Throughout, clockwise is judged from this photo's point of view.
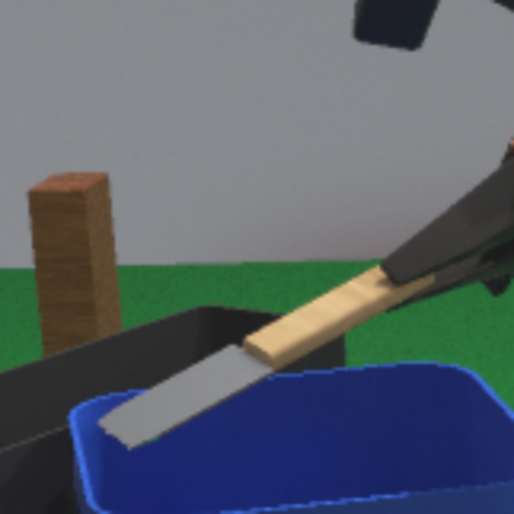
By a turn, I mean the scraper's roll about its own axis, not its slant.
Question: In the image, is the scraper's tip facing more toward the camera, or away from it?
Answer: Toward

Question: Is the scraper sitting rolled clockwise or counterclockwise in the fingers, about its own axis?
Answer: Counterclockwise
